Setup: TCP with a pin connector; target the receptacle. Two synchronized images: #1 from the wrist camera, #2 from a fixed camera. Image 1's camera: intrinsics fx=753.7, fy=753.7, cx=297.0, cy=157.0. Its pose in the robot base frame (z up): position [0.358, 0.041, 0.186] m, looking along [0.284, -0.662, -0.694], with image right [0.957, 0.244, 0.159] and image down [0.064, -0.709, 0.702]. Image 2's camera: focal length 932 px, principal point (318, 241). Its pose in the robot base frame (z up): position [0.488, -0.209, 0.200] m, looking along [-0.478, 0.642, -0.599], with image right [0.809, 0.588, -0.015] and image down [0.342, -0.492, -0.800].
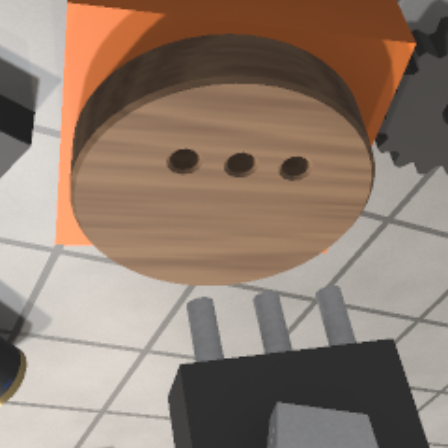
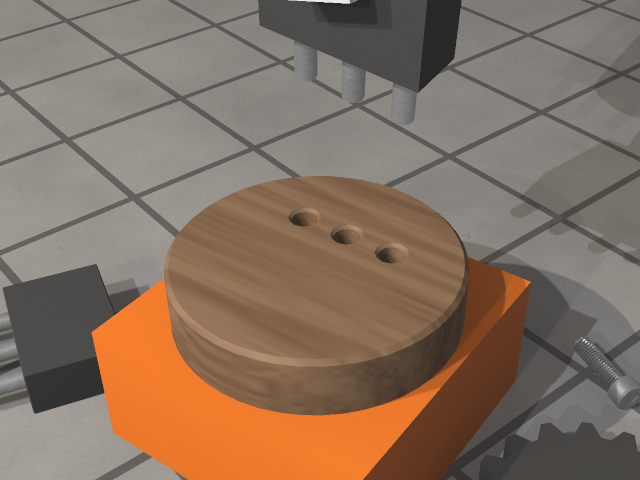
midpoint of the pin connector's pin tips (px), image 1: (265, 297)
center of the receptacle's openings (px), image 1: (241, 165)
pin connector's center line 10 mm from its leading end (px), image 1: (278, 349)
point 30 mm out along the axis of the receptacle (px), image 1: (259, 281)
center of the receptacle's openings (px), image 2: (347, 234)
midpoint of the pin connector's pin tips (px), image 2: (353, 95)
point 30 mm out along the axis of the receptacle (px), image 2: (347, 117)
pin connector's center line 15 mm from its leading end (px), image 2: (355, 33)
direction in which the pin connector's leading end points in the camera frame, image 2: [0.00, 0.68, 0.73]
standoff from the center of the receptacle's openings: 34.6 mm
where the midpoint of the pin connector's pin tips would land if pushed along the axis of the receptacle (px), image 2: (351, 231)
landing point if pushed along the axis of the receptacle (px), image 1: (244, 160)
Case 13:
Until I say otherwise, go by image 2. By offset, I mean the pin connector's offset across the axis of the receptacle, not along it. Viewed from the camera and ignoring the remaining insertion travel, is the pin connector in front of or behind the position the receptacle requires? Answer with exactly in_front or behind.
behind
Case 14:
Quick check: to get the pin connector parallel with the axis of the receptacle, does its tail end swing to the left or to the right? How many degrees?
1° left
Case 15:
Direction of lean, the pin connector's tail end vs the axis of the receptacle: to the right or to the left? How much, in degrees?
1° right
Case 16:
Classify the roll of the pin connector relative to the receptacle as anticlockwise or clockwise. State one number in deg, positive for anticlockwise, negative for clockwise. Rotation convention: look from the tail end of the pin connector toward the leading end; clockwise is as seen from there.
0
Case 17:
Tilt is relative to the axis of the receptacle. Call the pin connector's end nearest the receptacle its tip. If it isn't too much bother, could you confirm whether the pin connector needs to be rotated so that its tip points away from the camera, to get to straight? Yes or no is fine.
No
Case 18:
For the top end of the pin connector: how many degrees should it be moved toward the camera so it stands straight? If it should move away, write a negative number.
-10°
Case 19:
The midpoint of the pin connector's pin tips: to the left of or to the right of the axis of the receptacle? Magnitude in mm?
1.1 mm right
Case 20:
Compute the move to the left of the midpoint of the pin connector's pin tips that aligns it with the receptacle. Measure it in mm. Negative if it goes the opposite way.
1.1
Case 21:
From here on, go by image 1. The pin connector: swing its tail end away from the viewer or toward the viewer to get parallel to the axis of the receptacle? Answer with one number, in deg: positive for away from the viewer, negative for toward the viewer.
-9
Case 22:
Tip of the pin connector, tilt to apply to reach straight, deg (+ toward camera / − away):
-9°
